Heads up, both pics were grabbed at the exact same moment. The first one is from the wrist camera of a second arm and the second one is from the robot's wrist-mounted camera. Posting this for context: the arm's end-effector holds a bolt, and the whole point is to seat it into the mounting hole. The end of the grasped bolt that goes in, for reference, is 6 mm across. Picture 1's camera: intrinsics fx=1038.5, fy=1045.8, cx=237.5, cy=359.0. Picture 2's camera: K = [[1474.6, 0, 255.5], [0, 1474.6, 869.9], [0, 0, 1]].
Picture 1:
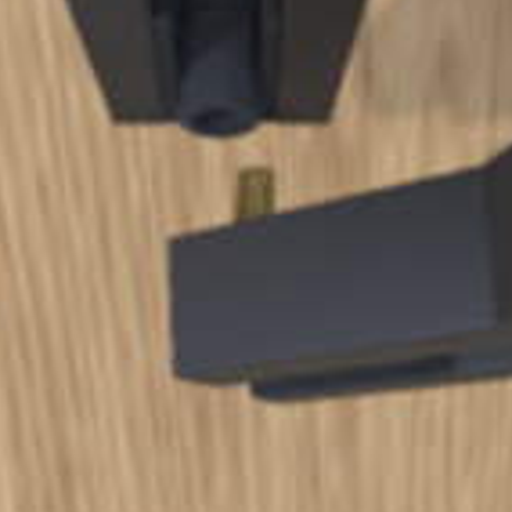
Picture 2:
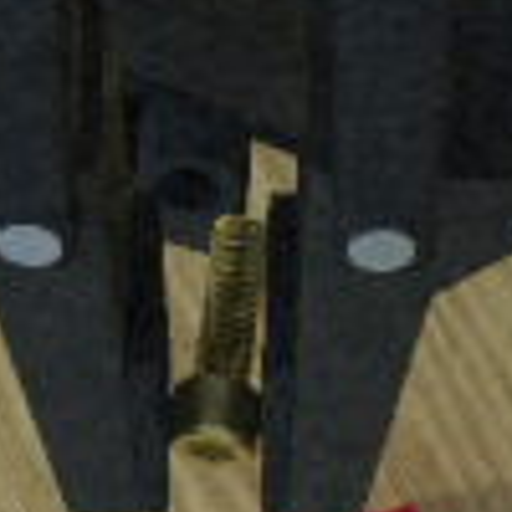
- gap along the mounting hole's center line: 6 mm
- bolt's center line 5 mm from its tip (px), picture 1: (253, 208)
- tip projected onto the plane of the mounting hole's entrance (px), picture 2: (245, 180)
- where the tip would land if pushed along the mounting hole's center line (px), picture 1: (255, 135)
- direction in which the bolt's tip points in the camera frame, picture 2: [0.13, -0.98, 0.14]
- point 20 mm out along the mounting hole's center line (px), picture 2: (175, 366)
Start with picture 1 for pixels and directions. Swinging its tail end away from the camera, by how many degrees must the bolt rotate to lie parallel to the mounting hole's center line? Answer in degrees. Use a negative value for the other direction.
3
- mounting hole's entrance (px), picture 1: (219, 121)
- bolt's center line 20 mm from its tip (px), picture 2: (216, 412)
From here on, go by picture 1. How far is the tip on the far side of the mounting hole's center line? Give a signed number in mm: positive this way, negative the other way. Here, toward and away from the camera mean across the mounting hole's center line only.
4
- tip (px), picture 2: (242, 230)
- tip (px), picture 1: (255, 174)
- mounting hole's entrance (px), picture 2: (188, 190)
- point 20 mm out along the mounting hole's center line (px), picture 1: (219, 265)
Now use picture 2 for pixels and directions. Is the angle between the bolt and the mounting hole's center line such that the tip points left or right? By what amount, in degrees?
right, 4°
